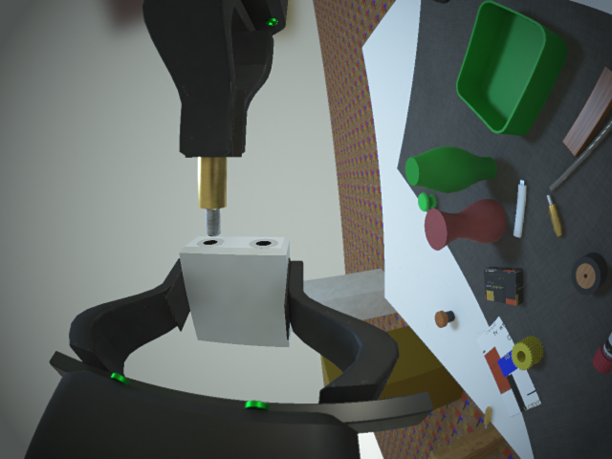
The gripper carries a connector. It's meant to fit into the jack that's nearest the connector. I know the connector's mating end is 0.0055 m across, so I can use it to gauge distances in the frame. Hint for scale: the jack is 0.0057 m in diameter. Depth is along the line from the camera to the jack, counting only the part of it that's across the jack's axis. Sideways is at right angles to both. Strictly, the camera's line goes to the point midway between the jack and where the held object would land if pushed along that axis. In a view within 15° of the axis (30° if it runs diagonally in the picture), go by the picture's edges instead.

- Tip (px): (213, 235)
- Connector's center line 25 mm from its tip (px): (212, 167)
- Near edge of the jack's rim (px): (210, 244)
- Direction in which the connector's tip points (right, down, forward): [-0.05, 0.96, 0.27]
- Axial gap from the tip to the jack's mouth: 3 mm
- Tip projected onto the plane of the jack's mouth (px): (214, 242)
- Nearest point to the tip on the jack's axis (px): (209, 235)

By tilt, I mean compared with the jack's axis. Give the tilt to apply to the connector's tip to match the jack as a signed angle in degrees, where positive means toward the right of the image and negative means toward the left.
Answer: +2.9°

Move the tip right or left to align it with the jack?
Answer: Left

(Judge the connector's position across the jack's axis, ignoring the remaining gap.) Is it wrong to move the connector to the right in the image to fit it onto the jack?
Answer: Yes
